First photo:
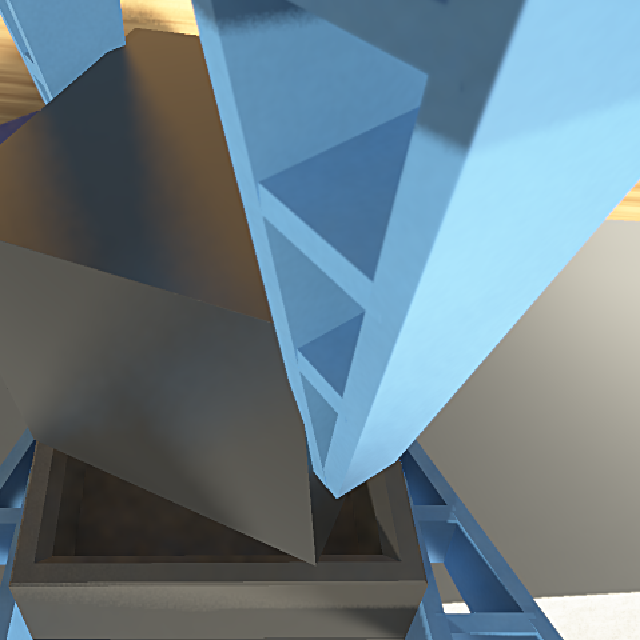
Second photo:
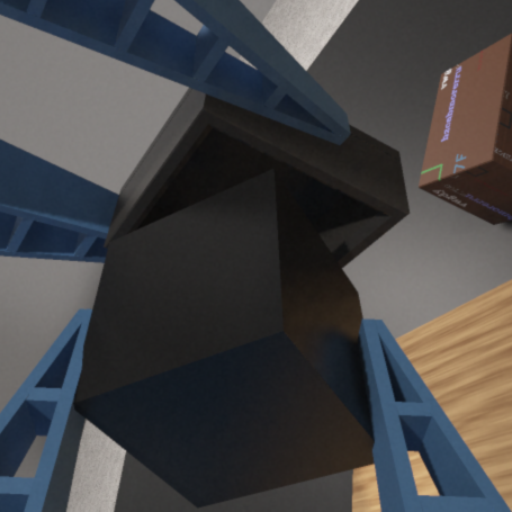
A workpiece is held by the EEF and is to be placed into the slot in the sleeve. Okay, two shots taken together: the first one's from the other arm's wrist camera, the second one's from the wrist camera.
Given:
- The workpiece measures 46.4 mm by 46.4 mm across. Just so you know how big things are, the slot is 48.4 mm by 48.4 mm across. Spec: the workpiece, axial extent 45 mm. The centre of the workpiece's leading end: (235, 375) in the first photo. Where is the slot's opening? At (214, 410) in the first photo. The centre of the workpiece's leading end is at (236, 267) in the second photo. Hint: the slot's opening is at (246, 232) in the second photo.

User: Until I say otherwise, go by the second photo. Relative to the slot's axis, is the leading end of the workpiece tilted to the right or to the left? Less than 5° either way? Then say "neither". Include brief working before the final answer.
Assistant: Leading end at (236, 267)
30 mm back along its center line: (234, 367)
If it were straight, that would be at (226, 375)
The difference has a component of 7.6 px to the right
At about 4.57 px/mm, that's 7.6 / 4.57 = 1.7 mm
Its back end leans asin(1.7 / 30) = 3° that way, so its leading end points to the left
So: neither
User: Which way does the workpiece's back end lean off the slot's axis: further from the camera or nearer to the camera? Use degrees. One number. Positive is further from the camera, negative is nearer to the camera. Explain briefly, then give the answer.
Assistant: Leading end at (236, 267)
30 mm back along its center line: (234, 367)
If it were straight, that would be at (226, 375)
The difference has a component of 7.5 px nearer to the camera
At about 2.34 px/mm, that's 7.5 / 2.34 = 3.2 mm
Its back end leans asin(3.2 / 30) = 6° that way, so its leading end points further from the camera
So: -6
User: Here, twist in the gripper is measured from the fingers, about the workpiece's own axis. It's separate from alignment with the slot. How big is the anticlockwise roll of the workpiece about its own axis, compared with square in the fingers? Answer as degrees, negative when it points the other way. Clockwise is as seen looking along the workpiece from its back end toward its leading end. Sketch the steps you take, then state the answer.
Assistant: Across its leading end, its midline runs from (161, 297) to (319, 234)
Square in the fingers, that would run from (146, 264) to (328, 270)
So it's rolled about 32° anticlockwise
So: 32
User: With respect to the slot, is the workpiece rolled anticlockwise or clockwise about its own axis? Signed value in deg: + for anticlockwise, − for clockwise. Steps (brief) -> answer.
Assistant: Across its leading end, its midline runs from (161, 297) to (319, 234)
Matched to the slot, that would run from (193, 318) to (287, 208)
So it's rolled about 29° clockwise
So: -29
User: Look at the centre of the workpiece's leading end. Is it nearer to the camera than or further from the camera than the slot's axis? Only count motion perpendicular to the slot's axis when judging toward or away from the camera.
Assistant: further
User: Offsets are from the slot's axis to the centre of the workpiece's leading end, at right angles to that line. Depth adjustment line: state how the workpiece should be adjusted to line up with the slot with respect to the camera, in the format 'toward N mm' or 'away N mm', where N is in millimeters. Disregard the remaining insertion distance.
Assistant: toward 2.9 mm
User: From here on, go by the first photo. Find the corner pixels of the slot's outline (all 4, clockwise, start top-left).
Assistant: (87, 307), (339, 304), (384, 548), (49, 550)
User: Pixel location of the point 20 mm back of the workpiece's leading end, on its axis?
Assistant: (220, 287)
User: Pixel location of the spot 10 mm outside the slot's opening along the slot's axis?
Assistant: (214, 373)
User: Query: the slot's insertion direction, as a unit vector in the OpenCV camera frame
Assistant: [0.02, 0.73, 0.68]
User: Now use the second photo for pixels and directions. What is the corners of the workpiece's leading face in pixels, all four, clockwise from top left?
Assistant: (109, 242), (274, 168), (358, 292), (207, 345)
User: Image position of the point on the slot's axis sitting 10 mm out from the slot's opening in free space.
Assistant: (244, 261)
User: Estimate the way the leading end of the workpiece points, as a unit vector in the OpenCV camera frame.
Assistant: [0.04, -0.60, 0.80]
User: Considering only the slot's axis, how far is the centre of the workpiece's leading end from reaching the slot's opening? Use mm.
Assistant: 9.8 mm
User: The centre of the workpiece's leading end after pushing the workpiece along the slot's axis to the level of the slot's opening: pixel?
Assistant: (239, 238)
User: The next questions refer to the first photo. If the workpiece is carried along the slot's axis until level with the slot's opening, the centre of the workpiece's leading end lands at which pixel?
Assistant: (234, 411)
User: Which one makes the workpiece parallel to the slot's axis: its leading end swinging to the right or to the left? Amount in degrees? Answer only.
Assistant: left, 7°
